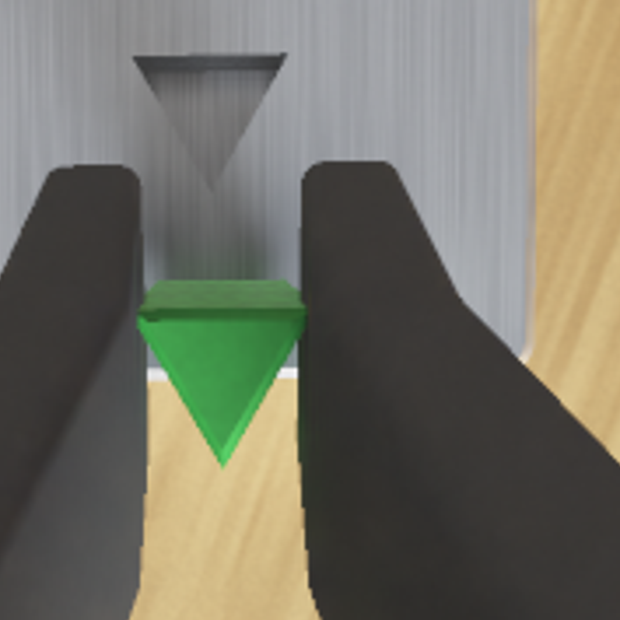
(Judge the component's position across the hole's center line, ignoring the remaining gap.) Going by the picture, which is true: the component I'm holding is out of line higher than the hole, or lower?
lower
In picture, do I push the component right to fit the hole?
No
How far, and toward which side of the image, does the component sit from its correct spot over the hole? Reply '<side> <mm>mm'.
right 1.2mm
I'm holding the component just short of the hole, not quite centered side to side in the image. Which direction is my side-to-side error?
Rightward.
